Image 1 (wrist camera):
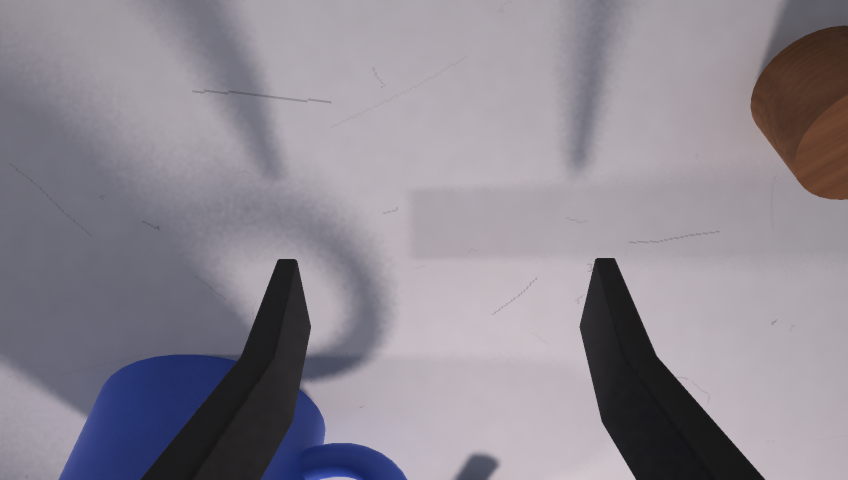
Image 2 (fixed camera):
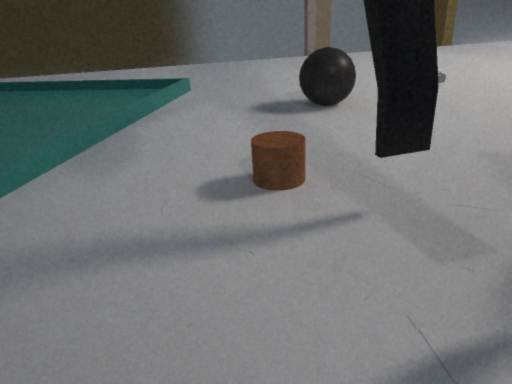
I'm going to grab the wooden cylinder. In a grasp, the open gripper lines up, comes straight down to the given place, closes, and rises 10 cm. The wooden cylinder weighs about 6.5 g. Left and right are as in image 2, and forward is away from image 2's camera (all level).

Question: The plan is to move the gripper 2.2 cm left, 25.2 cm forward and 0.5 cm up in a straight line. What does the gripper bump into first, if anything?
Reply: The ball
